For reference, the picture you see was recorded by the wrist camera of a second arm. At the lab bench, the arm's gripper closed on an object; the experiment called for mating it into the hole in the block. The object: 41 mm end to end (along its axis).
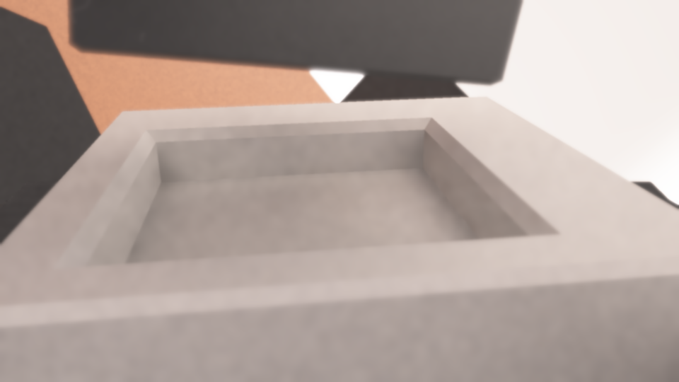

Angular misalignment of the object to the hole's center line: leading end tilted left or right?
Left

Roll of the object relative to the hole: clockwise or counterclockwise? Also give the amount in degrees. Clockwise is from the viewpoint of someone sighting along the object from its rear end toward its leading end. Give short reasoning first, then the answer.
Across its leading end, its midline runs from (92, 13) to (413, 46)
Matched to the hole, that would run from (97, 8) to (422, 52)
So it's rolled about 11° counterclockwise
So: Counterclockwise, 11°

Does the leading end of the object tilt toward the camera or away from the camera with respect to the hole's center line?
Away

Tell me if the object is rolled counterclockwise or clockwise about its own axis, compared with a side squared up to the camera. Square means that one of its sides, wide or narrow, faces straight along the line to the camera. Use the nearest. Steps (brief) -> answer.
Across its leading end, its midline runs from (92, 13) to (413, 46)
Square to the camera, that would run from (99, 8) to (423, 53)
So it's rolled about 12° counterclockwise
So: Counterclockwise
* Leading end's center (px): (267, 31)
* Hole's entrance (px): (302, 169)
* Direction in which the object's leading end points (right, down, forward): [-0.15, 0.91, 0.39]
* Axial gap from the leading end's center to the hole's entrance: 21.3 mm
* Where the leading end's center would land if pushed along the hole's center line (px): (275, 170)
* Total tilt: 10°
